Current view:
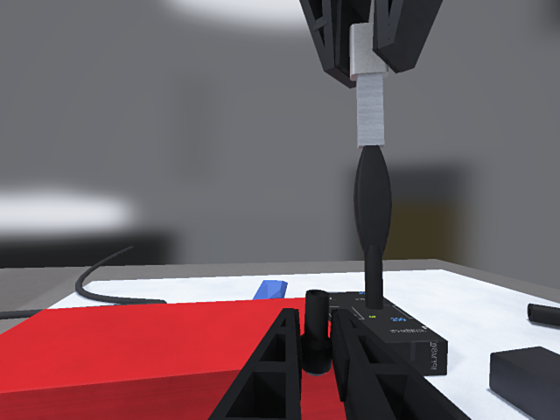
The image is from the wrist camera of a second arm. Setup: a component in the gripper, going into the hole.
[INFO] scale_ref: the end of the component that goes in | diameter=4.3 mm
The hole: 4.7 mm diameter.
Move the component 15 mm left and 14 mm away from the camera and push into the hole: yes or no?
No. Tilt the component's back end 3 deg right and 6 deg towards the camera, pivoting on its tip. Then make that move, and guide it straight in.
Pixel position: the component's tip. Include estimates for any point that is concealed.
(374, 307)
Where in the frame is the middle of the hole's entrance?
(317, 293)
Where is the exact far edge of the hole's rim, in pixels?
(318, 290)
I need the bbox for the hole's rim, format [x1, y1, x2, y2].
[310, 290, 325, 295]
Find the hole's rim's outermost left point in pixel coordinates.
(310, 292)
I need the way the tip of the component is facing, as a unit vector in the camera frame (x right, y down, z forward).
[-0.02, 0.99, -0.11]
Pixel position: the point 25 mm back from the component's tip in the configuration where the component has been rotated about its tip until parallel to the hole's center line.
(379, 205)
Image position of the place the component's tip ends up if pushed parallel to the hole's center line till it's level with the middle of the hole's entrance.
(373, 319)
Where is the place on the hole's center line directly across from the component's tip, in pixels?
(318, 283)
